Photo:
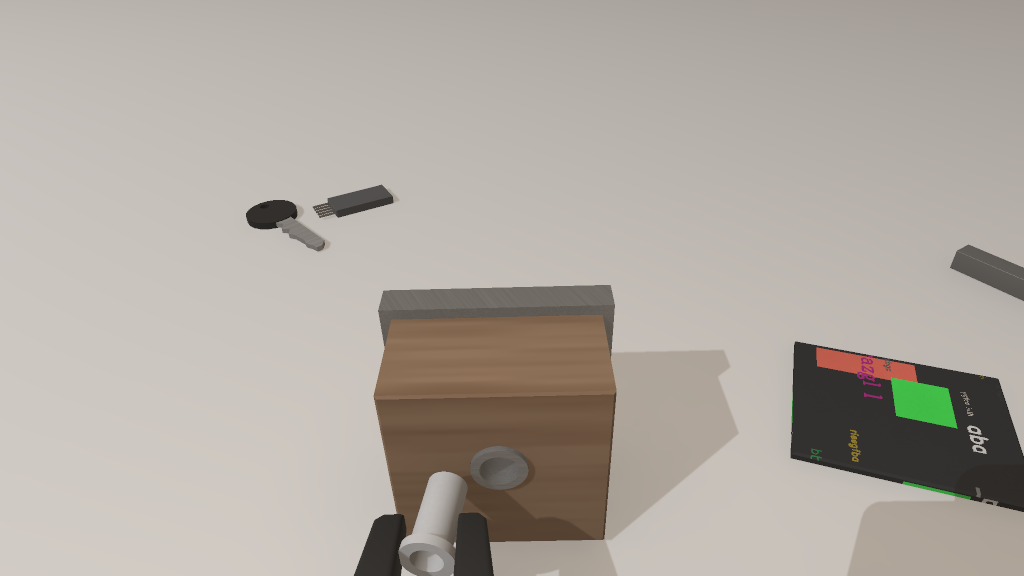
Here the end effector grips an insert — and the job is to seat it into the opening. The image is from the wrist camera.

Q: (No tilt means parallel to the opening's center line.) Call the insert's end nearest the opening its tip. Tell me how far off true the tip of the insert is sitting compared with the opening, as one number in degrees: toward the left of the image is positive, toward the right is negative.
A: -8.7°
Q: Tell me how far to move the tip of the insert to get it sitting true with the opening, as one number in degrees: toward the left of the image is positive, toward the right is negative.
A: 8.7°
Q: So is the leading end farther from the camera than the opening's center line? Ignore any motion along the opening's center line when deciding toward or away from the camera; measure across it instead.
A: Yes
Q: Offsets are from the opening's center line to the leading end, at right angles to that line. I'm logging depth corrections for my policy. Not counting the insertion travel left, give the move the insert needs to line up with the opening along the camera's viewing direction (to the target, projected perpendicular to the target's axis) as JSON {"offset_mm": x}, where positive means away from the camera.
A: {"offset_mm": -0.9}
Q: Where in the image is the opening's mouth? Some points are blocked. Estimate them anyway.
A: (499, 470)
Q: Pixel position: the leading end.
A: (448, 485)
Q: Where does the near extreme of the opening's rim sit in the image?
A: (500, 457)
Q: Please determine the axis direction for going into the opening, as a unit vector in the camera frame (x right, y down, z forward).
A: [0.00, -0.57, 0.82]
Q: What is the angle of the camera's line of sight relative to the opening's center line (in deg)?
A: 49.9
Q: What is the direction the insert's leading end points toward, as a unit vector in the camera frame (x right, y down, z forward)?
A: [0.15, -0.56, 0.81]
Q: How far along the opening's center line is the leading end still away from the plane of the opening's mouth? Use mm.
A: 3.5 mm
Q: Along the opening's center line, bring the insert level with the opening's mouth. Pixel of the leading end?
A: (449, 471)
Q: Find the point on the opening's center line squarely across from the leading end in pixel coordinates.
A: (499, 484)
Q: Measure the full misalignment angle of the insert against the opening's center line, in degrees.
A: 8.7
